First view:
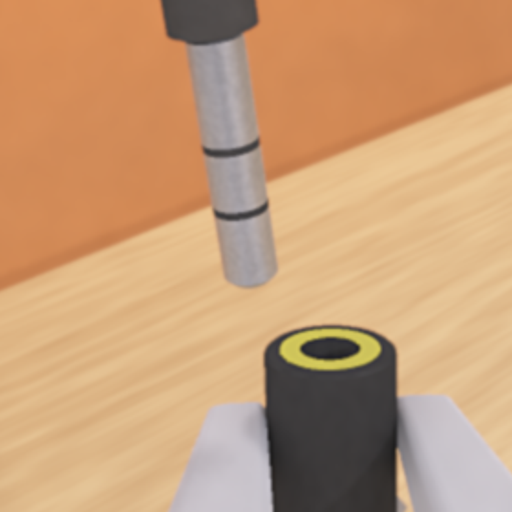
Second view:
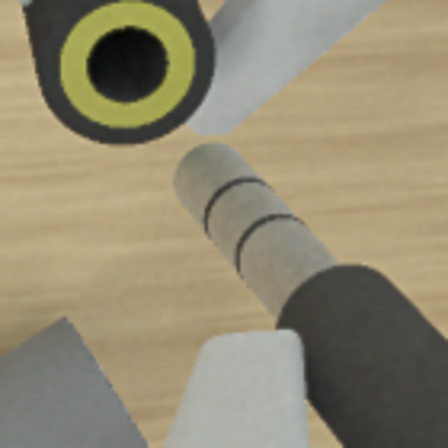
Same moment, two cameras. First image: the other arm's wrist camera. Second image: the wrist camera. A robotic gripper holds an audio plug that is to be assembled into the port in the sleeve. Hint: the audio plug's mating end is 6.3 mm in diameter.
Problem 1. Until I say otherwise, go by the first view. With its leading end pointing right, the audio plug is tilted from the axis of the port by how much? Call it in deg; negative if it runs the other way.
6
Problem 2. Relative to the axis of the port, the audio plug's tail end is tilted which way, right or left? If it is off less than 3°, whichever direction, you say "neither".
left
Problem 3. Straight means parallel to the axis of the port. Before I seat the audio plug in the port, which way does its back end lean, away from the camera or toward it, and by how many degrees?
Toward the camera, by 8 degrees.
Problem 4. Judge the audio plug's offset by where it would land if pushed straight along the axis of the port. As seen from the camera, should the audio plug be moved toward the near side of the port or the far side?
near
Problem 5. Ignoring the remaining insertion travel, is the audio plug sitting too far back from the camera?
Yes.
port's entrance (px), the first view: [330, 348]
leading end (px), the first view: [252, 279]
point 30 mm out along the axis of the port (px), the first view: [325, 93]
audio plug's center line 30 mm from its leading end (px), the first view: [212, 27]
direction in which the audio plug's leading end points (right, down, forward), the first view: [0.13, 0.91, 0.40]
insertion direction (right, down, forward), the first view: [0.03, 0.96, 0.28]
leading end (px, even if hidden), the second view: [206, 173]
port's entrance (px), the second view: [127, 64]
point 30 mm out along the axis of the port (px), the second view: [176, 213]
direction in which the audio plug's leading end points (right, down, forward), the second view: [-0.37, -0.28, 0.89]
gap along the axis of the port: 8.3 mm
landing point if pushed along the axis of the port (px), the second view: [191, 134]
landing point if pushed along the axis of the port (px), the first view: [254, 346]
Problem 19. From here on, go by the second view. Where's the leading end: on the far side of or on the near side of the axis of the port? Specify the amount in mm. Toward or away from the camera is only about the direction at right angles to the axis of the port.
far side, 8.3 mm
